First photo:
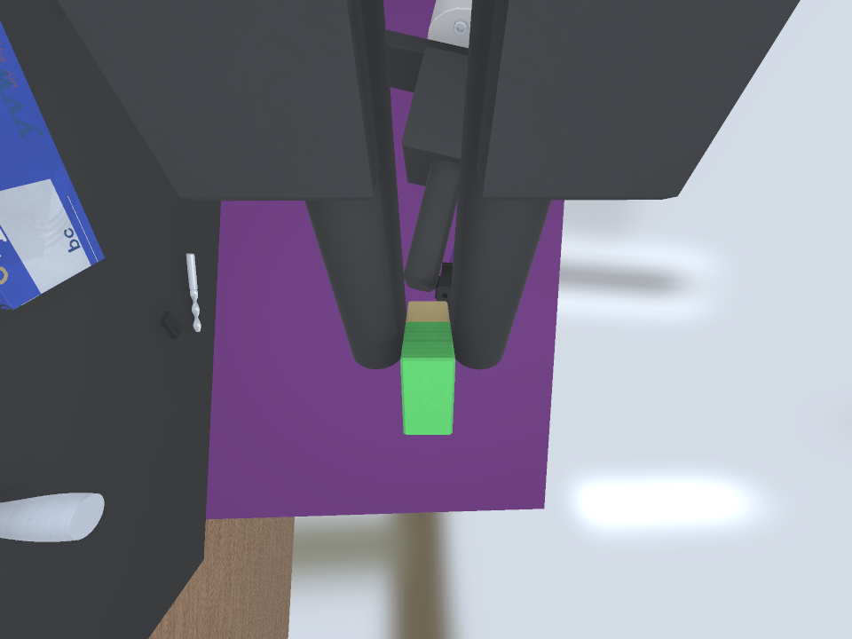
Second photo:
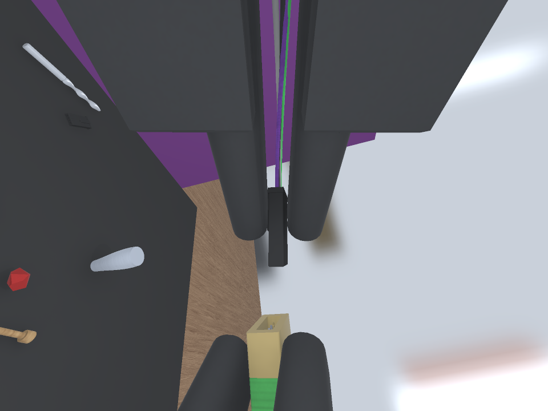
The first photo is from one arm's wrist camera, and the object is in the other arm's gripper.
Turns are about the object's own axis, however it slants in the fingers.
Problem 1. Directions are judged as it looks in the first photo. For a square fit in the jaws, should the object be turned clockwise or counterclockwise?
Clockwise
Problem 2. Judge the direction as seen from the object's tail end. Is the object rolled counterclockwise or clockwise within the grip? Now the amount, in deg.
8 deg clockwise
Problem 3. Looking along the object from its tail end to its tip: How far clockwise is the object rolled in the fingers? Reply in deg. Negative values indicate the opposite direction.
8
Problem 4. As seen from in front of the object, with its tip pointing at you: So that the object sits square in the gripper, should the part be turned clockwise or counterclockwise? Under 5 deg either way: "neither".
Clockwise
